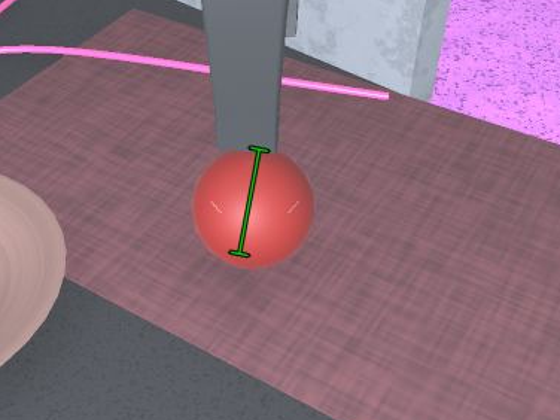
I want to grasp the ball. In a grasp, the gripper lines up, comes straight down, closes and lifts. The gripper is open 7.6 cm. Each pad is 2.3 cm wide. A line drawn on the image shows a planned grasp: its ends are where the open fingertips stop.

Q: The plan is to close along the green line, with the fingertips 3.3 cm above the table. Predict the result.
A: It's held firmly, and lifts cleanly.
